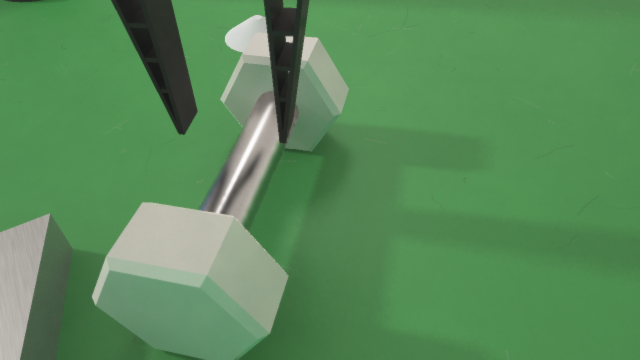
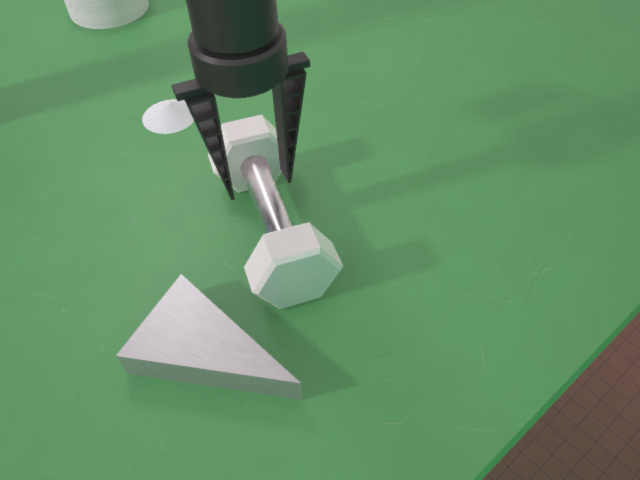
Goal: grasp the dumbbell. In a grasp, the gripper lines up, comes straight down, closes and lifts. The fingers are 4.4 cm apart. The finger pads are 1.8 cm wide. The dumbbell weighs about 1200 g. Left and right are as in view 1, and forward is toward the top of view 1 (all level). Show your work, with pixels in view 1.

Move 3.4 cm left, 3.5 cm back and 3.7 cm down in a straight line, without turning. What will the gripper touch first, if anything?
Path of the gripper's tip: [236, 126] to [164, 237]
Height above the table: 4.9 cm to 1.3 cm
After 1.8 cm, a finger hits the dumbbell at [266, 150].
Answer: The dumbbell
